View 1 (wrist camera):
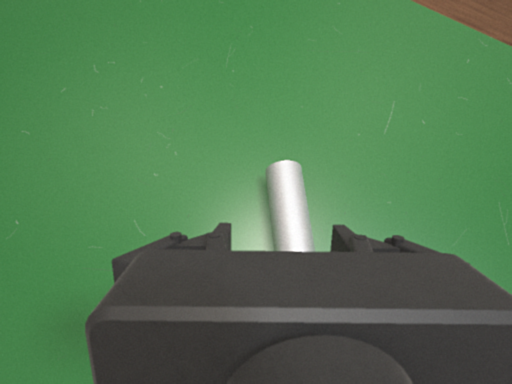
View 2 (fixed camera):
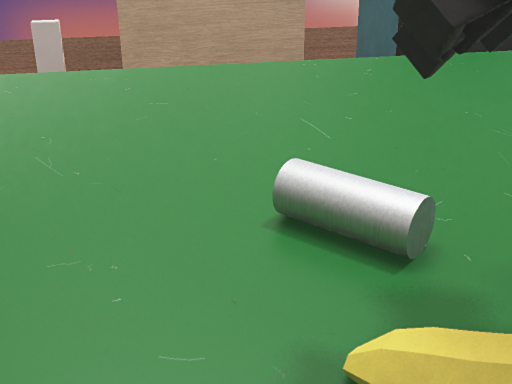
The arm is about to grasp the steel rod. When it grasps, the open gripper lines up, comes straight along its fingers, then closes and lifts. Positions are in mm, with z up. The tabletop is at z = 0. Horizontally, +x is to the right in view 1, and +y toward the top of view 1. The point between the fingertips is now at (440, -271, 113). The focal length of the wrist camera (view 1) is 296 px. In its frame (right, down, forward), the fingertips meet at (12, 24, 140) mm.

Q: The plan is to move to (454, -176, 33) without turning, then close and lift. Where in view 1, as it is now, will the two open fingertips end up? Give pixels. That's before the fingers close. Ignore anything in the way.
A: (256, 156) and (311, 157)

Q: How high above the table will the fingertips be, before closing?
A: 33 mm

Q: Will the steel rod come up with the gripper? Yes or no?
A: No
